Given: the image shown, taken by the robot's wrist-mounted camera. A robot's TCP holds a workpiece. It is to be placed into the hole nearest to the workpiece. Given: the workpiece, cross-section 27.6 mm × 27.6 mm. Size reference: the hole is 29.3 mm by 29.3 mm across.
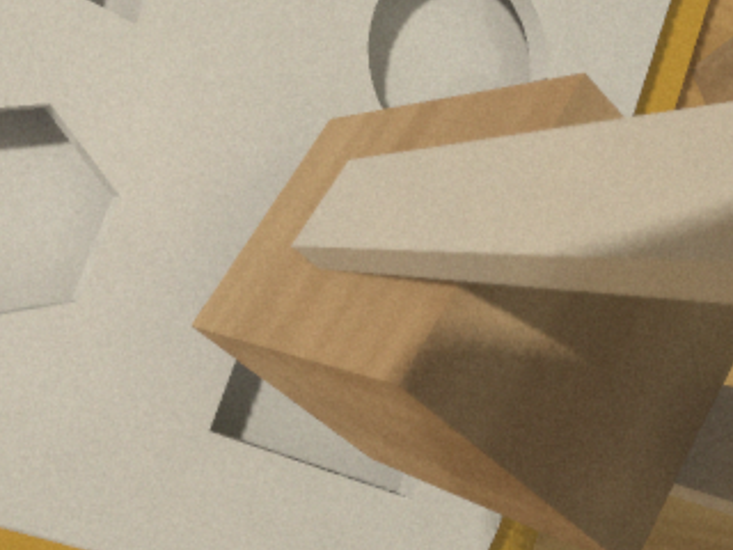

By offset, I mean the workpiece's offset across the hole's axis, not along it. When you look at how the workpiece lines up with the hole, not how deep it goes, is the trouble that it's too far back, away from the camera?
No
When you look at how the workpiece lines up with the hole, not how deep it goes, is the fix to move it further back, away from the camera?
Yes
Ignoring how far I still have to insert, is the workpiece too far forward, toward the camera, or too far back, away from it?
It's too far forward.
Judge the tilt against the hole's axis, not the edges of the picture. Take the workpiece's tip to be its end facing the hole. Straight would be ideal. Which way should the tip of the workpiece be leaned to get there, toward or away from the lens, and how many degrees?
Away from the lens, 3°
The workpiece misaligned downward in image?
No
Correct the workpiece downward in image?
Yes
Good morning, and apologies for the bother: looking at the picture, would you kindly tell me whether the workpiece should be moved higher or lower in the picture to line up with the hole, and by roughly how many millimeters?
Lower, by 6.8 mm
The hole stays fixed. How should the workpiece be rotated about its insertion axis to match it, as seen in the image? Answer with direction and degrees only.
counterclockwise 14 degrees
